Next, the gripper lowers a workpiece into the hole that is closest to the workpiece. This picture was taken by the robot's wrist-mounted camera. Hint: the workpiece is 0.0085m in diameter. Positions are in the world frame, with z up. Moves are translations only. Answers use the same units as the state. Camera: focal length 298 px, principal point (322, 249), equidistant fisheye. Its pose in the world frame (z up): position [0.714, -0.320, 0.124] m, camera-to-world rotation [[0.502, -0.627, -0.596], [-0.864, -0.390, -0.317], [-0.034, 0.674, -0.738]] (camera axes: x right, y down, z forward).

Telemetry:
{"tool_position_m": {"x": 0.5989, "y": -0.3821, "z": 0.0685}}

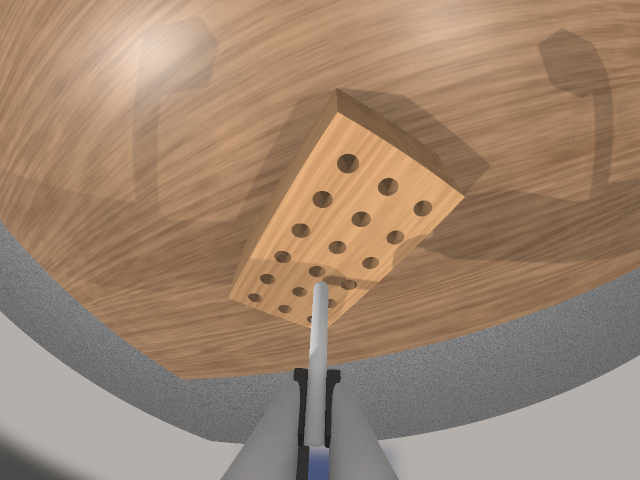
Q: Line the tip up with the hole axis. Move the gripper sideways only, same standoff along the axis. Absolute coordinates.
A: {"x": 0.6029, "y": -0.3768, "z": 0.0685}
